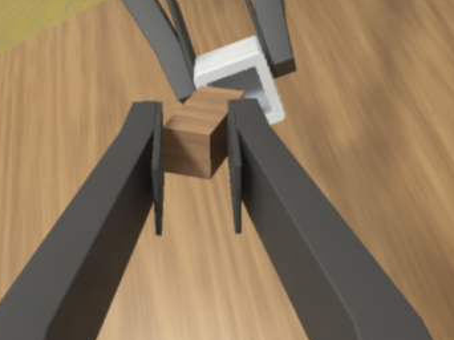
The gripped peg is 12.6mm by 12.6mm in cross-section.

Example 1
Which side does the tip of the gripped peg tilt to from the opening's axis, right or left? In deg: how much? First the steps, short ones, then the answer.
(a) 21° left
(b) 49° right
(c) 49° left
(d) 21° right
Tip at x=222, y=109
20 mm back along its center line: x=196, y=140
If it were straight, that would be at x=224, y=133
The difference has a component of 28.1 px left
At about 3.93 px/mm, that's 28.1 / 3.93 = 7.2 mm
Its rear end leans asin(7.2 / 20) = 21° that way, so its tip points right
So: d

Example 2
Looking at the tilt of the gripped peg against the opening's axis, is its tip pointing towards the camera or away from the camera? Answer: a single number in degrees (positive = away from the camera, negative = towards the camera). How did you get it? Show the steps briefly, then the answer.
Tip at x=222, y=109
20 mm back along its center line: x=196, y=140
If it were straight, that would be at x=224, y=133
The difference has a component of 6.4 px away from the camera
At about 3.7 px/mm, that's 6.4 / 3.7 = 1.7 mm
Its rear end leans asin(1.7 / 20) = 5° that way, so its tip points towards the camera
So: -5

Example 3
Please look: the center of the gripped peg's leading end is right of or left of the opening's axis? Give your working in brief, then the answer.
Tip at x=222, y=109, opening at x=239, y=98
Gap along the axis ≈ 4.1 mm
Pushed straight in, it lands at x=222, y=105
Its miss has a component of 18.0 px left
Scale that way ≈ 3.57 px/mm
Offset = 18.0 / 3.57 = 5.0 mm
So: Left

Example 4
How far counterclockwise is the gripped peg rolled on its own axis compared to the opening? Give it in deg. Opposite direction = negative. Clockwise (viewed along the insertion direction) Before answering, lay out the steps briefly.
Across its tip, its midline runs from x=201, y=106 to x=244, y=112
Matched to the opening, that would run from x=202, y=114 to x=242, y=104
So it's rolled about 21° clockwise
So: -21

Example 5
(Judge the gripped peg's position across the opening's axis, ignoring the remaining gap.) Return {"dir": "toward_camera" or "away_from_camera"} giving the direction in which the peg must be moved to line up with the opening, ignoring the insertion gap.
{"dir": "toward_camera"}

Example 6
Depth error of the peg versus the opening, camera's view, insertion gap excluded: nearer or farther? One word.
farther
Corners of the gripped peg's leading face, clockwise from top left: x=200, y=85, x=244, y=91, x=244, y=133, x=201, y=126
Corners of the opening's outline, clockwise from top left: x=206, y=84, x=255, y=66, x=272, y=112, x=224, y=129
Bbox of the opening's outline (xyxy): [206, 66, 272, 129]
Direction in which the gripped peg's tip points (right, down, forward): [0.35, -0.43, 0.83]
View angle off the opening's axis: 17°
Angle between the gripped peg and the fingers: 22°
